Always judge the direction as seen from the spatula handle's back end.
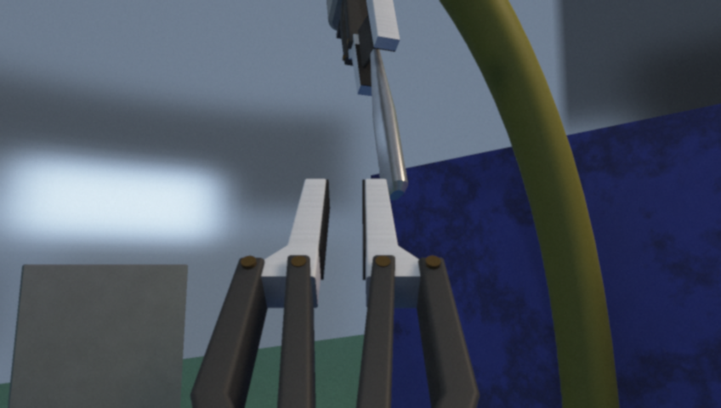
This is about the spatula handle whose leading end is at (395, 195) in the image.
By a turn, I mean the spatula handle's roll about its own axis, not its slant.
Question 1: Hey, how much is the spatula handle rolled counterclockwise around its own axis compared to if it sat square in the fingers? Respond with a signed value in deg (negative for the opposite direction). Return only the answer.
14

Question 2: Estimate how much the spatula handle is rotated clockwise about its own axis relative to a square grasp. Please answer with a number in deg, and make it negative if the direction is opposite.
-14
